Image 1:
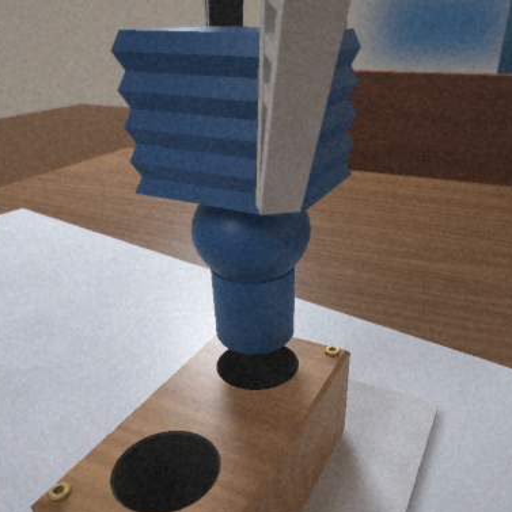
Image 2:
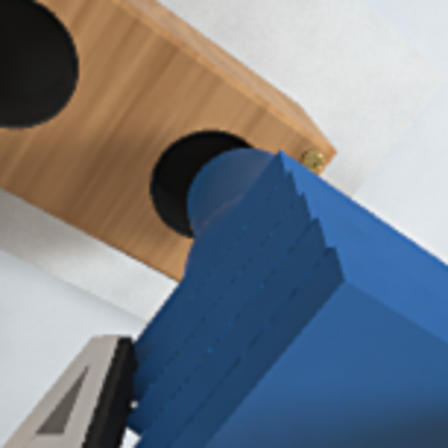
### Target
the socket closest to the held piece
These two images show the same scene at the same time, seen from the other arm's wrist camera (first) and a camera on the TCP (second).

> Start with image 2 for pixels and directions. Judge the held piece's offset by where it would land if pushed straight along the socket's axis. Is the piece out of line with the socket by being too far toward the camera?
No
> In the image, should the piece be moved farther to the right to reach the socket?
No
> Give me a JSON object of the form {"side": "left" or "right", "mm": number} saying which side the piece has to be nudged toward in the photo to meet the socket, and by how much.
{"side": "left", "mm": 6.7}
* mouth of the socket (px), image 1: (257, 363)
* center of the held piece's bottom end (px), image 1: (255, 332)
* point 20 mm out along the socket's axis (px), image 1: (255, 317)
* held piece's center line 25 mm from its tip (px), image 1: (253, 272)
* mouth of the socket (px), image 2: (209, 187)
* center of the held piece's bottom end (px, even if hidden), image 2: (244, 201)
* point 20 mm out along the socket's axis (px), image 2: (222, 219)
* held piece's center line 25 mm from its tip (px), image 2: (263, 246)
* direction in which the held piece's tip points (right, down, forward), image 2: [-0.22, -0.53, 0.82]
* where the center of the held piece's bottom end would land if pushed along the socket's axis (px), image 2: (238, 187)
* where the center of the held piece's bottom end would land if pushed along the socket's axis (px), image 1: (256, 352)
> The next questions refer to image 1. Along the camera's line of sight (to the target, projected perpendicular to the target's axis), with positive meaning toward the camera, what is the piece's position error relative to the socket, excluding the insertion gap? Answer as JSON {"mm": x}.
{"mm": -7.4}
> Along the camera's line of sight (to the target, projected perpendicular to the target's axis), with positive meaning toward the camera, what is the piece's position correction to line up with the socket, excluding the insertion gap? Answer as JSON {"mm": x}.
{"mm": 7.4}
